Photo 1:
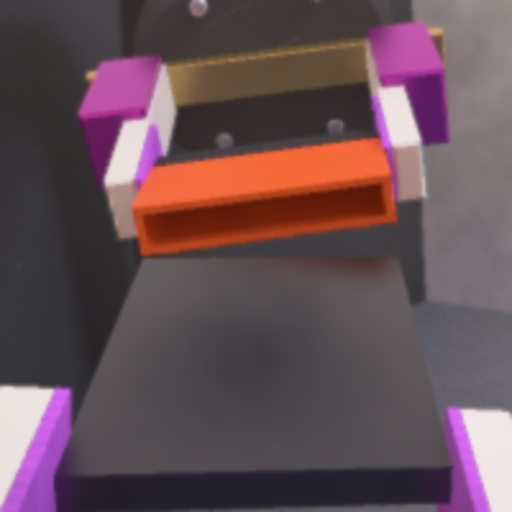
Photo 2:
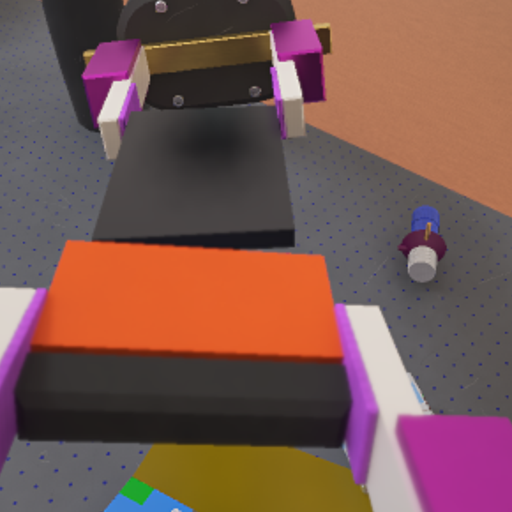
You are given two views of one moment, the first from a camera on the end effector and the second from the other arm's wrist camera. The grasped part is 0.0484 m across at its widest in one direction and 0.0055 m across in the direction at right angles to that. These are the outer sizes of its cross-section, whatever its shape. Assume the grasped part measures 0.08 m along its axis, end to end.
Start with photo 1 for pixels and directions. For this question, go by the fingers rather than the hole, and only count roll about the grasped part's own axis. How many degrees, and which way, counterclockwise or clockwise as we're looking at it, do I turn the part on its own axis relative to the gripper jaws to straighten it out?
5 degrees clockwise

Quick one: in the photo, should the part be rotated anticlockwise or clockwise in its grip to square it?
It should be rotated clockwise in its grip.

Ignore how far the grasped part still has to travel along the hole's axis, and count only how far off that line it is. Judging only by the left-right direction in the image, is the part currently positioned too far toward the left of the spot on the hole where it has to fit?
No

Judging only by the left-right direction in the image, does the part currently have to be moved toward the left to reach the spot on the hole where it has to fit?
Yes

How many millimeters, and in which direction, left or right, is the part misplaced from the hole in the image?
2 mm, right

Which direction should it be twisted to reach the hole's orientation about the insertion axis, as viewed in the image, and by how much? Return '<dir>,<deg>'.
counterclockwise,8

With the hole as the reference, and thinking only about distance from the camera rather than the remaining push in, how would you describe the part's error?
Further from the camera than the target

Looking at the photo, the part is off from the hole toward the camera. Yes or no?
No

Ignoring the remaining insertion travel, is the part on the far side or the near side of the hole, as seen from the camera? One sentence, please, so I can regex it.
It is on the far side.
